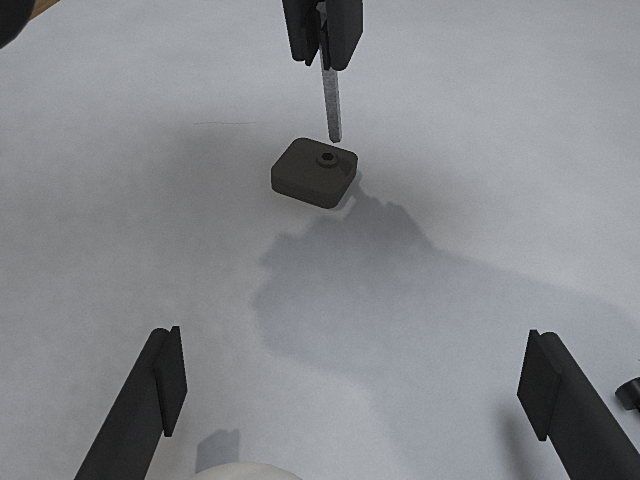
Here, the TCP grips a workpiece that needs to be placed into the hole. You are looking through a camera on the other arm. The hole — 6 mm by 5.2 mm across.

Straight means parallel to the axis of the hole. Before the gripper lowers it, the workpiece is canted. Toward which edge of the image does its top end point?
Left
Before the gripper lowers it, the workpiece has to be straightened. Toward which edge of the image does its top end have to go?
Right
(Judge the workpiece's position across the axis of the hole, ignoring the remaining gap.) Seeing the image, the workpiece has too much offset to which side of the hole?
The right
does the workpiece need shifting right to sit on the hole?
no
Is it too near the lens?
No
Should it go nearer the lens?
Yes
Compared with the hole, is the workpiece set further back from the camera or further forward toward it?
Further back
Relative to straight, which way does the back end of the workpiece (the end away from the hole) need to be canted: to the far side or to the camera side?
Far side
